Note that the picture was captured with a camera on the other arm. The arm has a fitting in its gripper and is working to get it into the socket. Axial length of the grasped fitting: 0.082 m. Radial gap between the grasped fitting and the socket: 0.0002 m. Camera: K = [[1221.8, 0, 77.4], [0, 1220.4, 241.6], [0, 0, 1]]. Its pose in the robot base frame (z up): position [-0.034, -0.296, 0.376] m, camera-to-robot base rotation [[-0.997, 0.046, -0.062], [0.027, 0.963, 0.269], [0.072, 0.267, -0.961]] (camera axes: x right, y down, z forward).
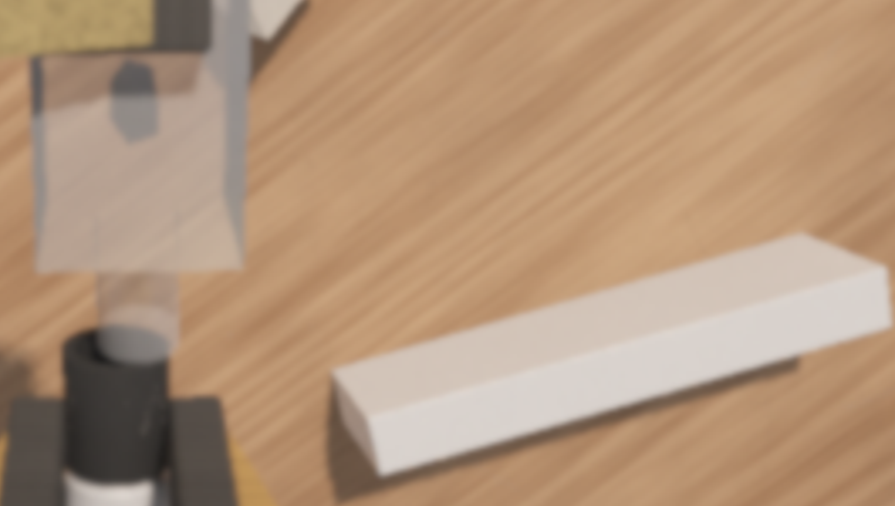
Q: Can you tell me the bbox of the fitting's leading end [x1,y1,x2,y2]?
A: [100, 330, 175, 362]

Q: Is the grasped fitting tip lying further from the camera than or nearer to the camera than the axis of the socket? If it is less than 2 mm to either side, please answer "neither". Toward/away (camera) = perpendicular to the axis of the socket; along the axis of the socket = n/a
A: neither

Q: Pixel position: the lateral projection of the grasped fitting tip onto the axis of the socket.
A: [115, 346]

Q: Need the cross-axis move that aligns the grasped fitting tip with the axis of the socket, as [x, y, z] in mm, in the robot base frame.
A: [3.1, 0.0, -0.4]

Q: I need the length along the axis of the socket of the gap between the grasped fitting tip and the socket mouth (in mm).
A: 0.2

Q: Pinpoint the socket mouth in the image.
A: [115, 347]

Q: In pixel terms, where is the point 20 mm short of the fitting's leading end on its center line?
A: [137, 212]

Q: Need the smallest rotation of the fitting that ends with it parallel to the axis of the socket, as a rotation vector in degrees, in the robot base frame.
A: [0, 0, 0]

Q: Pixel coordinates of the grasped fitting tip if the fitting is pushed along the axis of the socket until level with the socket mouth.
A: [137, 346]

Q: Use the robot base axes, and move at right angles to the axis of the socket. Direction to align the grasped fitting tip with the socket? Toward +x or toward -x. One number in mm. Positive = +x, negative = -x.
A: +3.1

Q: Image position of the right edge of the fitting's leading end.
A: [175, 345]

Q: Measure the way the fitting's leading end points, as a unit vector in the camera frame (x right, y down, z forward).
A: [0.02, 0.94, 0.35]

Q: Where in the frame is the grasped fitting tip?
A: [137, 346]
